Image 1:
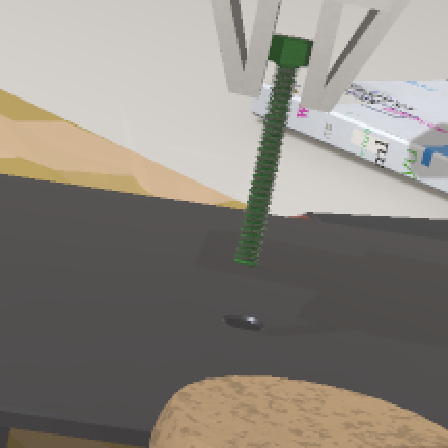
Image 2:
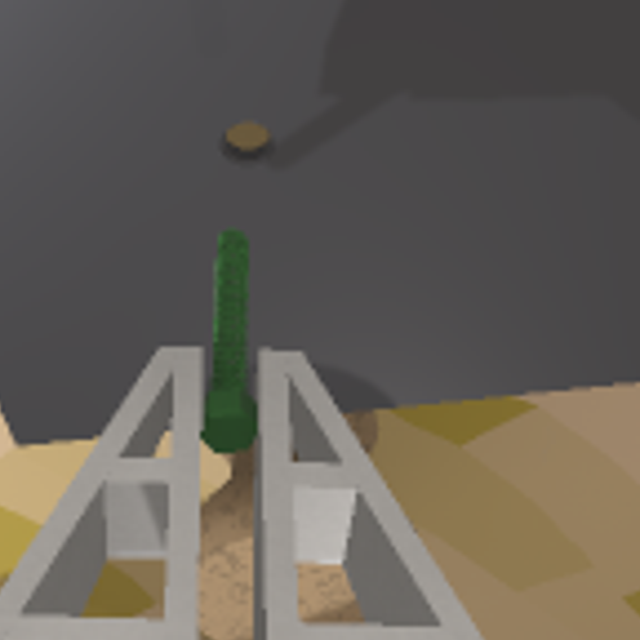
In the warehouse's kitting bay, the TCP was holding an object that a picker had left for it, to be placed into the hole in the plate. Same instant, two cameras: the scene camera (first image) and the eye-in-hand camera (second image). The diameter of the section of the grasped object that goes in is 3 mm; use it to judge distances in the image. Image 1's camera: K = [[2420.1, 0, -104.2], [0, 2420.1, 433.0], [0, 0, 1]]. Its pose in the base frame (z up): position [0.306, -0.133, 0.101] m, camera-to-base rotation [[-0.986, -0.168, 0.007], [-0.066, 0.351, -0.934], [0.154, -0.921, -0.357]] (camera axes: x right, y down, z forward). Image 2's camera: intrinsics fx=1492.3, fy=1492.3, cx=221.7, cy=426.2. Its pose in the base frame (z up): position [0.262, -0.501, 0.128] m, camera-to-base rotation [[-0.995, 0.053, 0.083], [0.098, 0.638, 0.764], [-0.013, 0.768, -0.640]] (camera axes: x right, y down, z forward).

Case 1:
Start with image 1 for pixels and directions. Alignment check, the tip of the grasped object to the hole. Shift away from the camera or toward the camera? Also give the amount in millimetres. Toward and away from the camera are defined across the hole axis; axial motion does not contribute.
Away, 4.6 mm
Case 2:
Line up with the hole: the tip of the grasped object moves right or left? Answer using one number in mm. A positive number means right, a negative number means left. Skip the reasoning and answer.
1.2
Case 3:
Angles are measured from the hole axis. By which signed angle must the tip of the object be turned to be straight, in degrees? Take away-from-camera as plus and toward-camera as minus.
+7°
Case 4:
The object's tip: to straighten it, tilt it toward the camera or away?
Away, by 7°.
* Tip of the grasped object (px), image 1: [246, 263]
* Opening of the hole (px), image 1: [243, 322]
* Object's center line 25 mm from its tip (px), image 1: [290, 50]
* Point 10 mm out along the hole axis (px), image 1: [261, 242]
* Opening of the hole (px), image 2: [247, 144]
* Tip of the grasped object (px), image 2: [232, 240]
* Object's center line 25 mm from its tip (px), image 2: [228, 422]
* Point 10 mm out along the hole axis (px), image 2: [247, 215]
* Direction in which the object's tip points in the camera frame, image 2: [0.02, -0.69, 0.73]
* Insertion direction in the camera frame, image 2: [0.01, -0.77, 0.64]
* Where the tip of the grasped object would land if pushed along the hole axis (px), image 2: [233, 181]
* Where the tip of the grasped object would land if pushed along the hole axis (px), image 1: [231, 331]
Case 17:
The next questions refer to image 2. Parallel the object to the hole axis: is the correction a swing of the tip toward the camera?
Yes
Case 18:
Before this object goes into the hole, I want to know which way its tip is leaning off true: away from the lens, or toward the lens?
Away from the lens
